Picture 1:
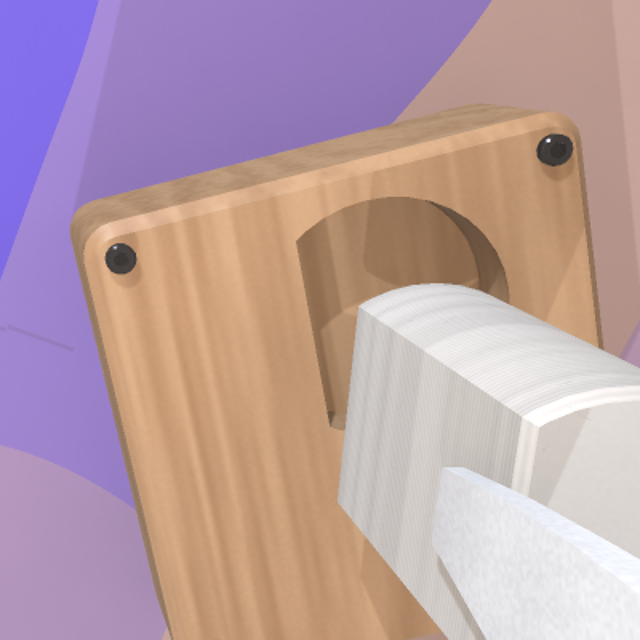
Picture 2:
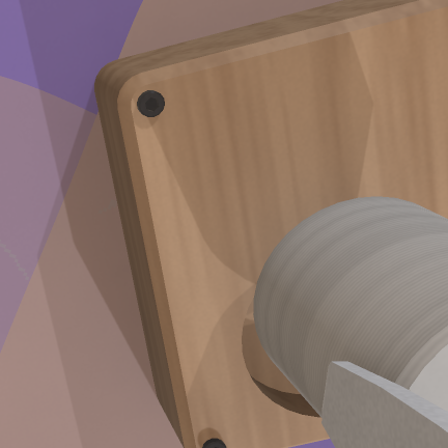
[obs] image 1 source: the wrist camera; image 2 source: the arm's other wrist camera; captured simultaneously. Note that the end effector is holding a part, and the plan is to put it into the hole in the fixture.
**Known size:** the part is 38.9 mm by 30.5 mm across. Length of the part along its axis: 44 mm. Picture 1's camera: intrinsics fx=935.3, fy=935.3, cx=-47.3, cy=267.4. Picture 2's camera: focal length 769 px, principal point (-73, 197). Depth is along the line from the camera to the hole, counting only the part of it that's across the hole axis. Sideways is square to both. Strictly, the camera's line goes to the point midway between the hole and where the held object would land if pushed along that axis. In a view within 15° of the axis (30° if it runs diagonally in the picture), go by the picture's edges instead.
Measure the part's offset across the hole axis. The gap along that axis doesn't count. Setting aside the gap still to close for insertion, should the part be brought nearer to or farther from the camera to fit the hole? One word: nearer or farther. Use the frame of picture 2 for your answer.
farther

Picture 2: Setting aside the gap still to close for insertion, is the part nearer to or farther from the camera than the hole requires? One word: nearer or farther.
nearer

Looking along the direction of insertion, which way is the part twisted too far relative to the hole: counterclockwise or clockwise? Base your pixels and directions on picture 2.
clockwise

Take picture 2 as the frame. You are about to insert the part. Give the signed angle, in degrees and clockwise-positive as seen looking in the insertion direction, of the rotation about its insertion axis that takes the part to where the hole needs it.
-15°
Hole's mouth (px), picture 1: (383, 319)
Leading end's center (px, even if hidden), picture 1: (417, 403)
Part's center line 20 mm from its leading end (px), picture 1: (488, 461)
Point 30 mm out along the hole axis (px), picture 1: (485, 386)
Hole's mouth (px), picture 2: (340, 330)
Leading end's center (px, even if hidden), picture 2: (356, 295)
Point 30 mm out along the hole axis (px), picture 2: (435, 414)
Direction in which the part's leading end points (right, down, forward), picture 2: [0.01, -0.28, 0.96]
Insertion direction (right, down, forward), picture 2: [0.00, -0.28, 0.96]
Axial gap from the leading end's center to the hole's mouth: 0.79 cm
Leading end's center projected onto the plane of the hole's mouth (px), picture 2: (334, 278)
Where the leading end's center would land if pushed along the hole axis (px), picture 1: (394, 385)

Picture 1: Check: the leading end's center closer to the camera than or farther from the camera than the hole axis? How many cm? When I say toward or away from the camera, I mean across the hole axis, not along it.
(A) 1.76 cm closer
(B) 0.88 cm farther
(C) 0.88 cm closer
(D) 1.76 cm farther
B
